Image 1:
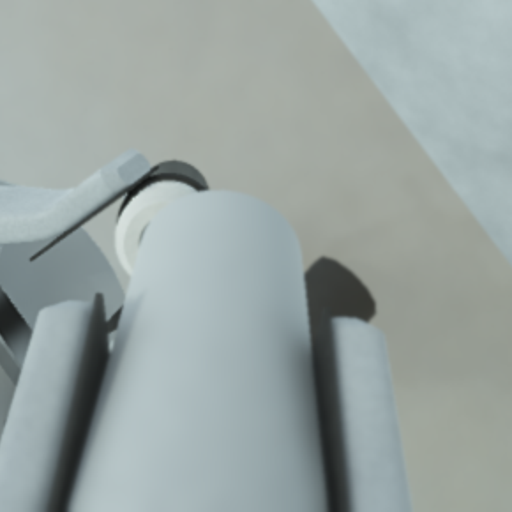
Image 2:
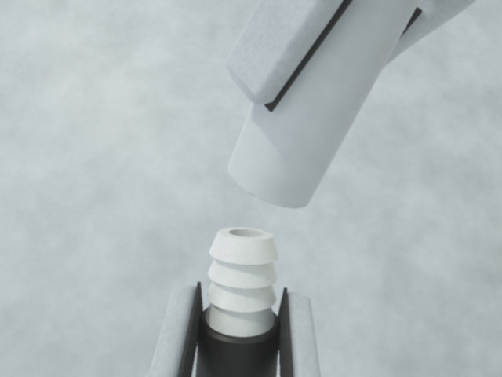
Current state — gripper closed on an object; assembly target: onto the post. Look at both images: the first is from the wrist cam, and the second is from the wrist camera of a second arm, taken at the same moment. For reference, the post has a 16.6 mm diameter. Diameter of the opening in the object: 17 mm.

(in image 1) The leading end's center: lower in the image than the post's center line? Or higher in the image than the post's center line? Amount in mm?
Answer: Lower, 0.2 mm
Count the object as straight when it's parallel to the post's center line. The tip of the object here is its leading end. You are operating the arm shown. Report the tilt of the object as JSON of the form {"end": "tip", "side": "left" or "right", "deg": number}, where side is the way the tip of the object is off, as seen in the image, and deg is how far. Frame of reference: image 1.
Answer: {"end": "tip", "side": "right", "deg": 6}
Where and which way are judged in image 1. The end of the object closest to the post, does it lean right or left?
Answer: It leans right.
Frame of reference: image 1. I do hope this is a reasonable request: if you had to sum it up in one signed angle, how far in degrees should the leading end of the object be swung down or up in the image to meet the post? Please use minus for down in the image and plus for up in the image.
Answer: -27°
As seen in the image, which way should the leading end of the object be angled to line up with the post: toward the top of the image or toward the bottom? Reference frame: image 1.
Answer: bottom
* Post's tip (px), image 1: [165, 243]
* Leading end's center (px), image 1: [220, 258]
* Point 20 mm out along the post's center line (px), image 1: [160, 270]
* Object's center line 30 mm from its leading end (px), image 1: [204, 454]
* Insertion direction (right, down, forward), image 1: [-0.07, 0.07, 1.00]
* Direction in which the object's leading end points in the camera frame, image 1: [0.04, -0.39, 0.92]
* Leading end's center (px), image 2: [268, 183]
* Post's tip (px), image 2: [246, 232]
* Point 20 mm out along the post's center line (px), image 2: [251, 147]
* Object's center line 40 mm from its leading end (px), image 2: [347, 13]
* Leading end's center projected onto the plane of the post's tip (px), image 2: [265, 228]
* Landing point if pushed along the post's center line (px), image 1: [216, 243]
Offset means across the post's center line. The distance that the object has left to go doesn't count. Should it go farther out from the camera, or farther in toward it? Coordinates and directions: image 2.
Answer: Farther in toward the camera, 6.5 mm.
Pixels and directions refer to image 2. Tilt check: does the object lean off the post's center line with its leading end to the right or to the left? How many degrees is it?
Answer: Left, 19 deg
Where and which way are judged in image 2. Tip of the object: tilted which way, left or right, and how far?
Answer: 19° to the left
